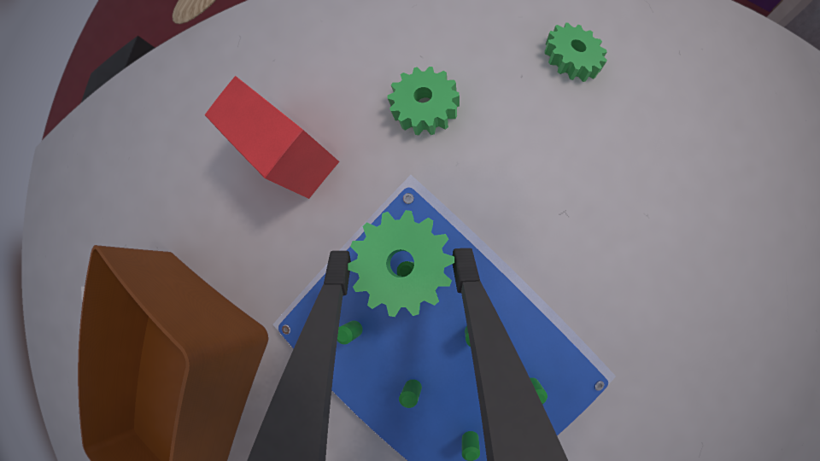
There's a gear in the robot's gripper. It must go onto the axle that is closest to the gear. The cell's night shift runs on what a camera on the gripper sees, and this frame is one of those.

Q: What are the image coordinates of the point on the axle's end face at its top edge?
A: (405, 265)

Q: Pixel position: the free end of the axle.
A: (405, 271)

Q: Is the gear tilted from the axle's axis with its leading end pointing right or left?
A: left

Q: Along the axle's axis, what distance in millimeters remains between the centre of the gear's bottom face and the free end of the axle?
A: Hard to tell from nearly end-on: about 0 to 14 mm. A look from the side would settle it.

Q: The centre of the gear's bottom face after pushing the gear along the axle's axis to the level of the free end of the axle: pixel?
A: (405, 263)

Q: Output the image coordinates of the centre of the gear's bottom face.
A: (402, 263)

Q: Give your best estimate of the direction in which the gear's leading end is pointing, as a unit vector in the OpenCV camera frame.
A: [0.08, 0.09, 0.99]

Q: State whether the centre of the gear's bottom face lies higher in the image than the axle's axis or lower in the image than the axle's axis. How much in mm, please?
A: 3.3 mm higher

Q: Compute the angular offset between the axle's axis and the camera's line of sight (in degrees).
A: 9

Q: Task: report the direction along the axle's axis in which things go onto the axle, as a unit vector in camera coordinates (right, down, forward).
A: [0.16, 0.09, 0.98]

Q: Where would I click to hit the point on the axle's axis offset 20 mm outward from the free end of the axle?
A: (397, 272)

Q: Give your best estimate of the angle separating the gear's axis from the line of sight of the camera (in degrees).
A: 5

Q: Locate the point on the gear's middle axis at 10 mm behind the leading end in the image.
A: (400, 263)
